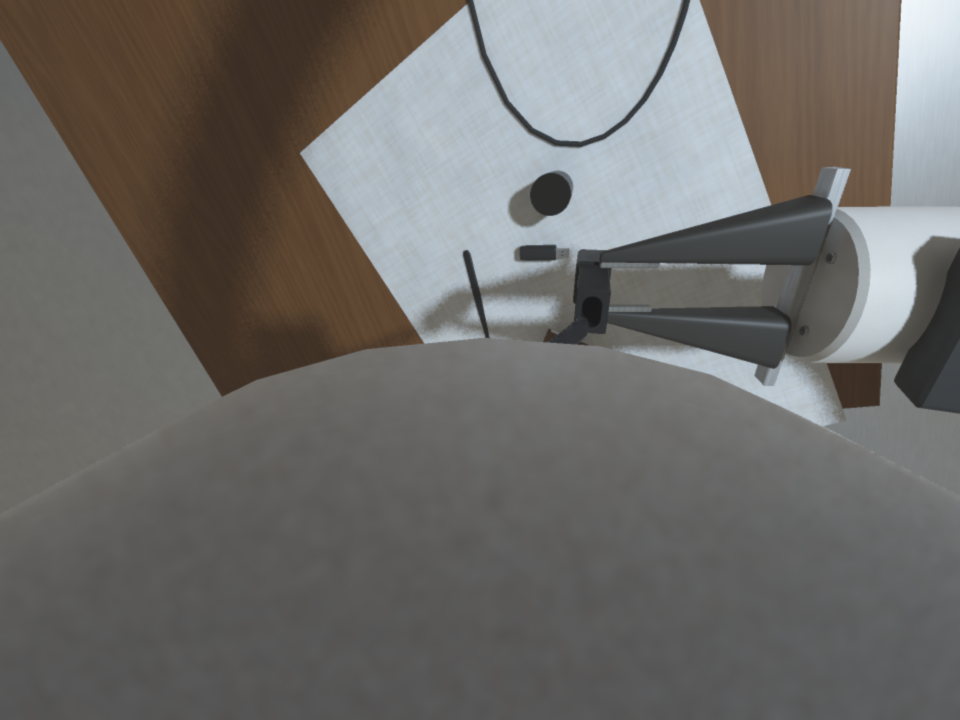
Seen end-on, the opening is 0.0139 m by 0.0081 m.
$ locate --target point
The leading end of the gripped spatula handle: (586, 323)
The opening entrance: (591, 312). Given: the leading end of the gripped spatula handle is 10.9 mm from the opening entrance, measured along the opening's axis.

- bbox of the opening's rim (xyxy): [580, 296, 602, 327]
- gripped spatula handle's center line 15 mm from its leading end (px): (570, 336)
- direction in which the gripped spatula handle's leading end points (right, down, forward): [0.56, -0.39, 0.73]
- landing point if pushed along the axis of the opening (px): (586, 313)
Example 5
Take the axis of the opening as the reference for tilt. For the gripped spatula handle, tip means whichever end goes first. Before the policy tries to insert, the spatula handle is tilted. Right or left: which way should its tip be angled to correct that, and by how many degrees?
Left, 21 degrees
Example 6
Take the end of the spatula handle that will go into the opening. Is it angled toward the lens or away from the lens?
Away from the lens
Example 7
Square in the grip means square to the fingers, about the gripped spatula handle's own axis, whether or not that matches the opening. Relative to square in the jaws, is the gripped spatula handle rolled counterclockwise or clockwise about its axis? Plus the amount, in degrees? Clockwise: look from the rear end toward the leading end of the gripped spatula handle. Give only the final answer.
counterclockwise, 18 degrees
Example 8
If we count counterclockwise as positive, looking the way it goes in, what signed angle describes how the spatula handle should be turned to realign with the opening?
-18°
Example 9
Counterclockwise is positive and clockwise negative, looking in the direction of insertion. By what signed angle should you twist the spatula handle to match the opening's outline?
-18°
